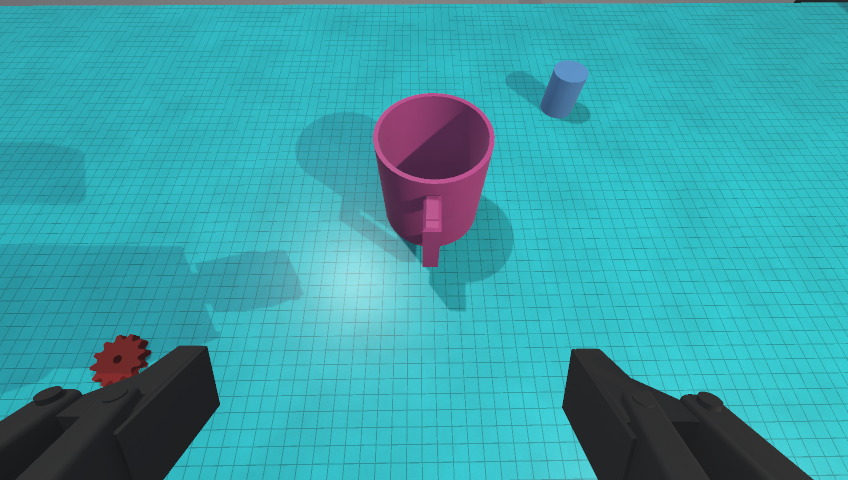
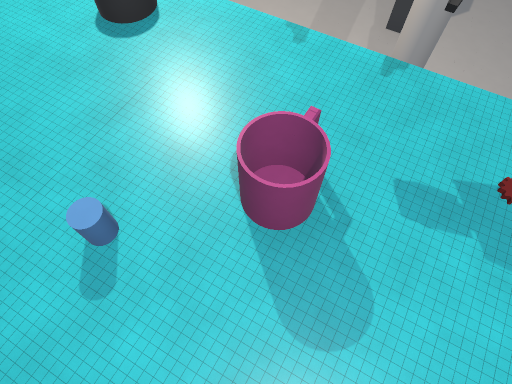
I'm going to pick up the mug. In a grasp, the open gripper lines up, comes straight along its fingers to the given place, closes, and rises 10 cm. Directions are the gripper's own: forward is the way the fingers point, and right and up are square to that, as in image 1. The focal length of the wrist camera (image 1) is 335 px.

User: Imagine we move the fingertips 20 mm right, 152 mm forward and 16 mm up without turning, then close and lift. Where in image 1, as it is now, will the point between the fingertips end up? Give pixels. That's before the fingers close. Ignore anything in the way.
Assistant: [438, 213]

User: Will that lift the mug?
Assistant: Yes.

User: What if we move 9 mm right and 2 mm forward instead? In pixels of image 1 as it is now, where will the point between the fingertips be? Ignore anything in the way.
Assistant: [421, 372]

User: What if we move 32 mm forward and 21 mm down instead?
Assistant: [399, 364]

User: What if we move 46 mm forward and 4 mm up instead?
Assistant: [400, 296]

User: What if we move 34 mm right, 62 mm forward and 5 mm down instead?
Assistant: [472, 297]

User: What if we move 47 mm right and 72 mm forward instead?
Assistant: [496, 280]

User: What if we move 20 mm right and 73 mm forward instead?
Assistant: [444, 278]

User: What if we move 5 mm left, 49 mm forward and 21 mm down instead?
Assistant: [390, 341]

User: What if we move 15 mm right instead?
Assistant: [439, 377]
